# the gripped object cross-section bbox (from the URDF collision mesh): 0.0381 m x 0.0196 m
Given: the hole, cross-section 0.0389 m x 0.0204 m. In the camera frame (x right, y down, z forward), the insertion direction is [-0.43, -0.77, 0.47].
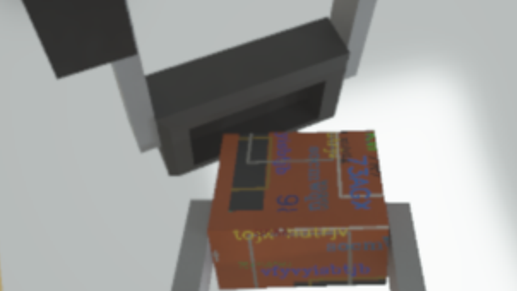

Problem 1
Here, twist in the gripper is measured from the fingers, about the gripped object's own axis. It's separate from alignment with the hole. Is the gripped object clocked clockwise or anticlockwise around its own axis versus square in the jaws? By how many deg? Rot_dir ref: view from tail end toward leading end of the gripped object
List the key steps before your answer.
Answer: Across its leading end, its midline runs from [228, 163] to [374, 158]
Square in the fingers, that would run from [227, 160] to [374, 162]
So it's rolled about 3° anticlockwise
So: anticlockwise, 3°
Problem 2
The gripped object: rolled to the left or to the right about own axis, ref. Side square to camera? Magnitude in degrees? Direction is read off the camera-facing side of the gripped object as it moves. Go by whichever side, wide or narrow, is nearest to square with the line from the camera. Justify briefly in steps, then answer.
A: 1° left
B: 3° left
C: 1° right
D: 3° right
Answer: Across its leading end, its midline runs from [228, 163] to [374, 158]
Square to the camera, that would run from [227, 160] to [374, 162]
So it's rolled about 3° to the left
So: B
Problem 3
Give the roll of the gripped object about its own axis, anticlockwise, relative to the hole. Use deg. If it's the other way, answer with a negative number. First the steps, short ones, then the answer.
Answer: Across its leading end, its midline runs from [228, 163] to [374, 158]
Matched to the hole, that would run from [228, 161] to [374, 161]
So it's rolled about 2° anticlockwise
So: 2
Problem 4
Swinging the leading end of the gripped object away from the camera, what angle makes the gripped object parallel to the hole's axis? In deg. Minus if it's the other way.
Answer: -29
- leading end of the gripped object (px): [301, 161]
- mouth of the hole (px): [259, 123]
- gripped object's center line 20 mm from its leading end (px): [300, 218]
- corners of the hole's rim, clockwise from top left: [188, 129], [326, 80], [318, 118], [194, 165]
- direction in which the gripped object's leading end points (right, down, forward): [0.00, -0.58, 0.82]
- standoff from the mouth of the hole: 16.1 mm
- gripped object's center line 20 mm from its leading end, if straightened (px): [336, 228]
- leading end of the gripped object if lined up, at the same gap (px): [283, 172]
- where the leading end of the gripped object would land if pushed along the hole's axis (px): [275, 112]
